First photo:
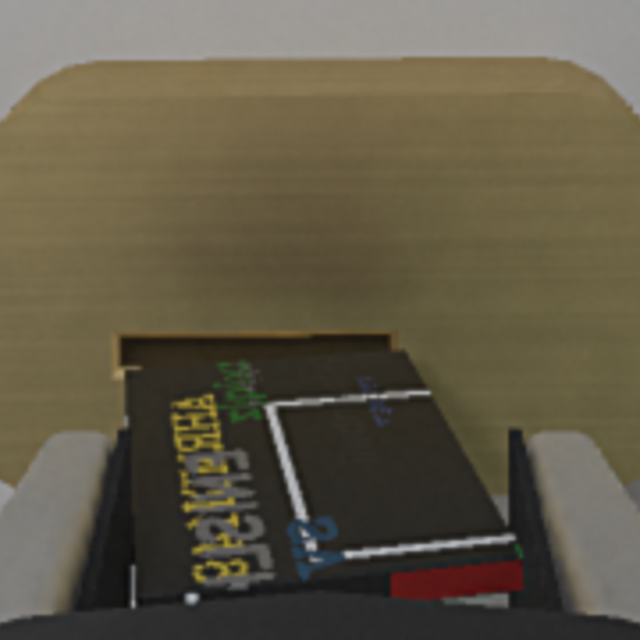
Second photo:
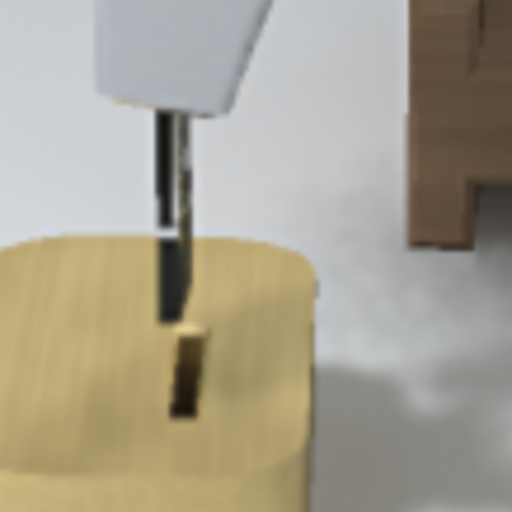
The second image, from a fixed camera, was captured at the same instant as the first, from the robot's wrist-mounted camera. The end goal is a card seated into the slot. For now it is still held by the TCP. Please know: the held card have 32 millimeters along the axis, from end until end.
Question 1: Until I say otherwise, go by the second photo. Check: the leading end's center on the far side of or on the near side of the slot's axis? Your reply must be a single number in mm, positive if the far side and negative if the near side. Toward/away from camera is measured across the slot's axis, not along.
1
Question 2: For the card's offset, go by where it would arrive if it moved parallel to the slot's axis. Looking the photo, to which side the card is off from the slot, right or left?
Left
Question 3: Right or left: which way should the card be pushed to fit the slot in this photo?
It should be pushed to the right.
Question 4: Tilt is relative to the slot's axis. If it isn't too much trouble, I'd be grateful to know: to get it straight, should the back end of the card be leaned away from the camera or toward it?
Toward
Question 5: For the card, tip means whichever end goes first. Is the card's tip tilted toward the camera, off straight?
Yes.
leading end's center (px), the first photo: (266, 372)
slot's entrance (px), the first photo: (254, 354)
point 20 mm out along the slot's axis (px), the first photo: (241, 474)
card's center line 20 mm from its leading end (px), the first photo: (304, 492)
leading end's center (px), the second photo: (176, 304)
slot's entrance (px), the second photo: (187, 371)
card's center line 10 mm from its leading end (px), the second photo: (174, 199)
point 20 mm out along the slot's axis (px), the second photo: (188, 169)
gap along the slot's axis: 6 mm
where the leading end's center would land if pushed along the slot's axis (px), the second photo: (175, 366)
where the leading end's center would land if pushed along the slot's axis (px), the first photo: (269, 340)
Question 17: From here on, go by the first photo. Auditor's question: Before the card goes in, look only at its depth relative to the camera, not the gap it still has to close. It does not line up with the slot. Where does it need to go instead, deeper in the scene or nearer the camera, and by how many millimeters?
Deeper in the scene, 1 mm
